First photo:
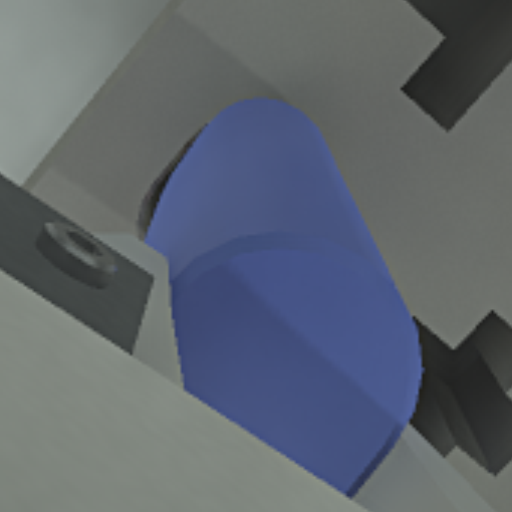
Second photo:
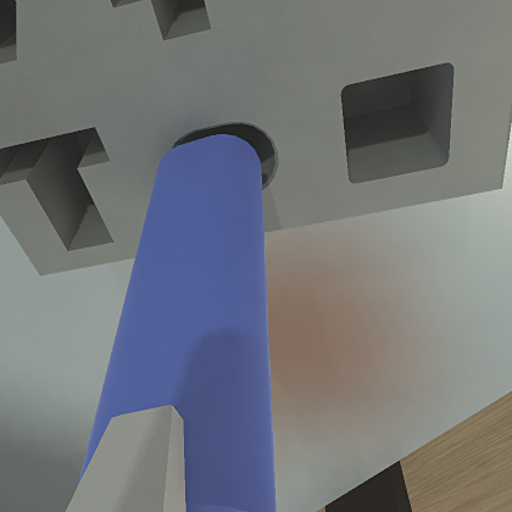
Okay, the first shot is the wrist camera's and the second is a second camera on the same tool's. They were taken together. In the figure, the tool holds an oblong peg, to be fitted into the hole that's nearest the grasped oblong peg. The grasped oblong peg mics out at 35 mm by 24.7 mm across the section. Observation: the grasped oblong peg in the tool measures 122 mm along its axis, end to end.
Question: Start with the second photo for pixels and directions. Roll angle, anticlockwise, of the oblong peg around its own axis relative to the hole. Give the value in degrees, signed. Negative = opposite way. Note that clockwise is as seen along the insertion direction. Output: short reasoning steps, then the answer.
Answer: Across its leading end, its midline runs from (165, 185) to (255, 159)
Matched to the hole, that would run from (163, 182) to (256, 163)
So it's rolled about 5° anticlockwise
Answer: 5

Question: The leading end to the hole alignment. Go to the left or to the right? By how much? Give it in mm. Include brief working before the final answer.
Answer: Leading end at (209, 172), hole at (223, 164)
Gap along the axis ≈ 3.0 mm
Pushed straight in, it lands at (209, 168)
Its miss has a component of 13.1 px to the left
Scale that way ≈ 2.98 px/mm
Offset = 13.1 / 2.98 = 4.4 mm
Answer: 4.4 mm right

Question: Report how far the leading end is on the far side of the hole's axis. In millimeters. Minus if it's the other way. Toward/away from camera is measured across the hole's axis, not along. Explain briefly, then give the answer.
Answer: Leading end at (209, 172), hole at (223, 164)
Gap along the axis ≈ 3.0 mm
Pushed straight in, it lands at (209, 168)
Its miss has a component of 5.2 px further from the camera
Scale that way ≈ 2.76 px/mm
Offset = 5.2 / 2.76 = 1.9 mm
Answer: 1.9

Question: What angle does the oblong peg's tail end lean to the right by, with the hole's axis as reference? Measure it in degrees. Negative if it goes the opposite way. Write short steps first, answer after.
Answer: Leading end at (209, 172)
50 mm back along its center line: (199, 267)
If it were straight, that would be at (200, 265)
The difference has a component of 0.2 px to the left
At about 3.83 px/mm, that's 0.2 / 3.83 = 0.1 mm
Its tail end leans asin(0.1 / 50) = 0° that way
Answer: 0

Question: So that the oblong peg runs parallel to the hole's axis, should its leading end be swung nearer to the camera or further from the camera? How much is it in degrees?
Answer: 1° further

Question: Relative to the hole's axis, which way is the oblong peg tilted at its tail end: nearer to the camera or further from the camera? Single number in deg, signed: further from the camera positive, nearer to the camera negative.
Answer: 1

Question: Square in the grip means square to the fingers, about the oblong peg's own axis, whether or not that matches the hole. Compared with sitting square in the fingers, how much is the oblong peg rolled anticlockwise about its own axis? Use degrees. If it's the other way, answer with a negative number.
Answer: -1

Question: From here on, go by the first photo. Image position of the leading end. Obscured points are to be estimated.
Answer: (244, 190)

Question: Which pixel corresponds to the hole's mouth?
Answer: (228, 208)

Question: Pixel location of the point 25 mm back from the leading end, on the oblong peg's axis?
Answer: (244, 216)

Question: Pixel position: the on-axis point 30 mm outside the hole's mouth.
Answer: (228, 244)

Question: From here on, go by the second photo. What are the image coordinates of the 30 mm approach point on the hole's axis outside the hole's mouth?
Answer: (220, 213)

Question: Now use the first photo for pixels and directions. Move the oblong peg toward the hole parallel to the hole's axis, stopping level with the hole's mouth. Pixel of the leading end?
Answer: (244, 187)

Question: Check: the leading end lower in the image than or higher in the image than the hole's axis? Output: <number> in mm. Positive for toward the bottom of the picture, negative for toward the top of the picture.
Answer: -3.8
